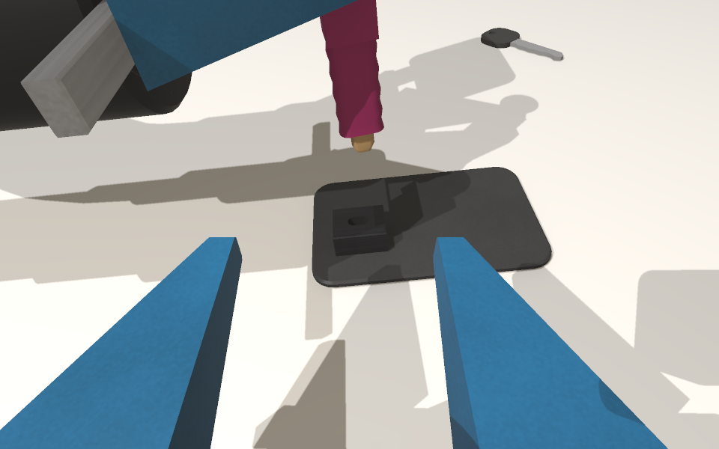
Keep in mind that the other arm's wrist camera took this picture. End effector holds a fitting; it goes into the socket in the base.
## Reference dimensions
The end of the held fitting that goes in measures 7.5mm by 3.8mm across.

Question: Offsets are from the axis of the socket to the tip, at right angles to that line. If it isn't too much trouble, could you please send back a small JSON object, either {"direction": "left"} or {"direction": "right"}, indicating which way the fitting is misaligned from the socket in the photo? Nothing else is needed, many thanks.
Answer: {"direction": "right"}
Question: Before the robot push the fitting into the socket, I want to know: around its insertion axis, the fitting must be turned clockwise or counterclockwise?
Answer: Clockwise
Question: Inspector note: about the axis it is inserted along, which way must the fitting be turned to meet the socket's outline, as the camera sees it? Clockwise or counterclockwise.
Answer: clockwise
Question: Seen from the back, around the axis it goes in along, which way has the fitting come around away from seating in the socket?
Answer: Counterclockwise
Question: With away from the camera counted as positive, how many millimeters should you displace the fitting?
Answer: -7.8 mm
